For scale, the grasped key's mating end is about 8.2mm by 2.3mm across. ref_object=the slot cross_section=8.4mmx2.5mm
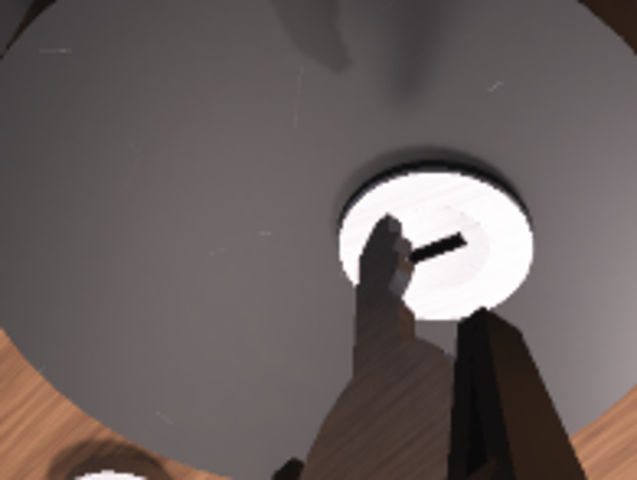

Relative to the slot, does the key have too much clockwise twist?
No.

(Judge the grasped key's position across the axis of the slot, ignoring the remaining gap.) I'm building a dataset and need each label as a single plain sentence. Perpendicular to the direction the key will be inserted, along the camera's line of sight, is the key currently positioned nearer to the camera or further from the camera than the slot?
It is positioned nearer to the camera.

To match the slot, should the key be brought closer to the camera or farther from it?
Farther

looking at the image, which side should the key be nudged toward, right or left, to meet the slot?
right

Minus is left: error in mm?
-5.9 mm

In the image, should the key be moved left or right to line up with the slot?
Right
